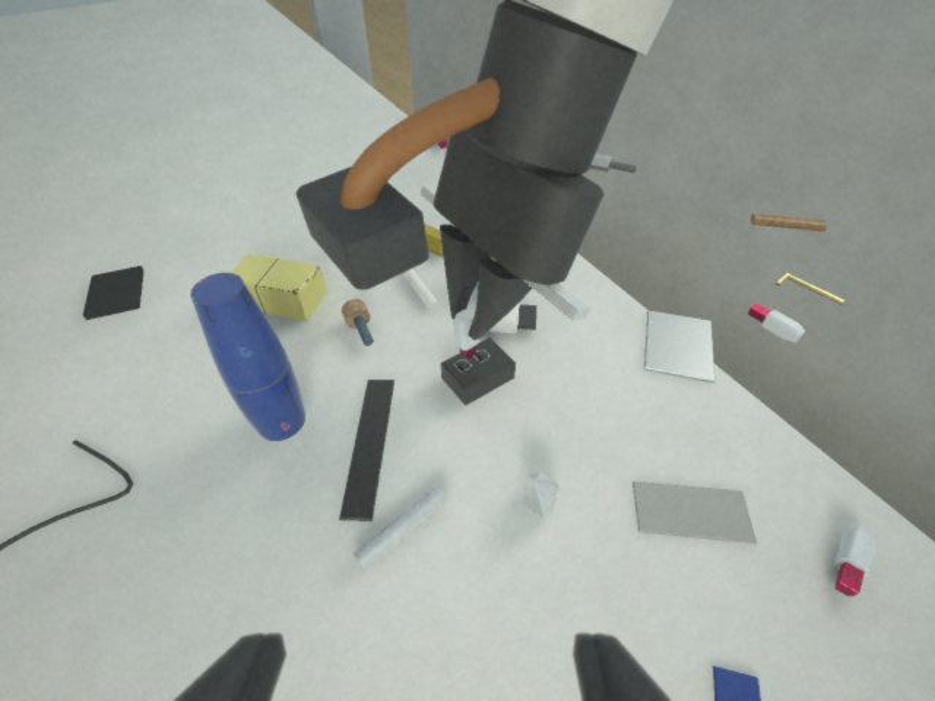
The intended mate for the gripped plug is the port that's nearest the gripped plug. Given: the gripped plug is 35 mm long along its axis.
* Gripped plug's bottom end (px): [468, 353]
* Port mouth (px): [463, 365]
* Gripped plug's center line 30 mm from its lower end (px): [465, 322]
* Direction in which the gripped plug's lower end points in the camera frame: [0.06, 0.58, 0.81]
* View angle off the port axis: 41 degrees
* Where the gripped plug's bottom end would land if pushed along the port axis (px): [468, 363]
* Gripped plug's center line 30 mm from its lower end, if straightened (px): [468, 317]
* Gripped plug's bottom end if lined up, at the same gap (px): [462, 355]
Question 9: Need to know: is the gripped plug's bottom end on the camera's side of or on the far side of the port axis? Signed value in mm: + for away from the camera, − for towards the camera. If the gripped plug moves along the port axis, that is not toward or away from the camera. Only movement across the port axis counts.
1.8
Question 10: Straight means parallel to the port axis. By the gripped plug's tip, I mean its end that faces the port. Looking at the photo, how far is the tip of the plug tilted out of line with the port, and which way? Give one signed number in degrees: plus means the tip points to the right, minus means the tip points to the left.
3°
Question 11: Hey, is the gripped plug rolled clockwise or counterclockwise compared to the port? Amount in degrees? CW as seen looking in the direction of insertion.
Can't tell exactly from this view: somewhere between 5 degrees clockwise and 31 degrees counterclockwise. A closer look or another angle would help.
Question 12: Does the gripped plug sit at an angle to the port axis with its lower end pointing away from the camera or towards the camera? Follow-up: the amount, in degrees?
Away, 7 degrees
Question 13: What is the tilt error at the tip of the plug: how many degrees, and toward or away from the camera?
7° away from the camera
